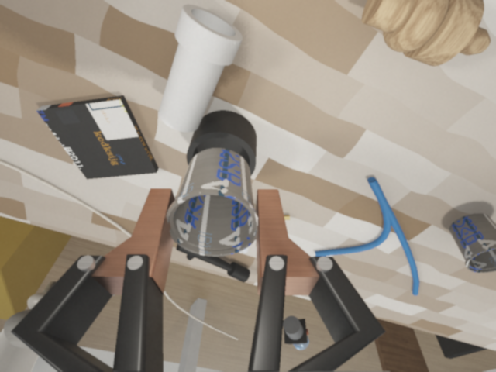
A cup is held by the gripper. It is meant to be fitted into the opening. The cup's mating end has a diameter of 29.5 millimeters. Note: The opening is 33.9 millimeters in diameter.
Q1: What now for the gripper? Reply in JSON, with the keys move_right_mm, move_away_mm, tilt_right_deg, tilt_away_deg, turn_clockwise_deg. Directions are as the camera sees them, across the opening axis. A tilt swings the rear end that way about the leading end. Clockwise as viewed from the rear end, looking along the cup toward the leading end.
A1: {"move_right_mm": -0.2, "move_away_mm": 15.9, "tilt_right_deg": -2, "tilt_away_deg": 4, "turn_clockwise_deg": 0}
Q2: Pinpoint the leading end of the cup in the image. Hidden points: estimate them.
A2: (219, 174)
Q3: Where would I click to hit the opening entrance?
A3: (221, 162)
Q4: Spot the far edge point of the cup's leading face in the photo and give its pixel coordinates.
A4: (215, 197)
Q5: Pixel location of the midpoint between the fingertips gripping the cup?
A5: (216, 201)
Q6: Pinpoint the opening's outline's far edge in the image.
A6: (217, 182)
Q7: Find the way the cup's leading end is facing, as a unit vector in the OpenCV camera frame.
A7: [-0.01, -0.64, 0.77]
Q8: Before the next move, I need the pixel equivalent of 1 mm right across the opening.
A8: 1.7
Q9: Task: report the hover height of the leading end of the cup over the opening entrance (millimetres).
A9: 29.2 mm
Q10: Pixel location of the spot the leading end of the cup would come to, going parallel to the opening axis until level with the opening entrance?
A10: (225, 140)
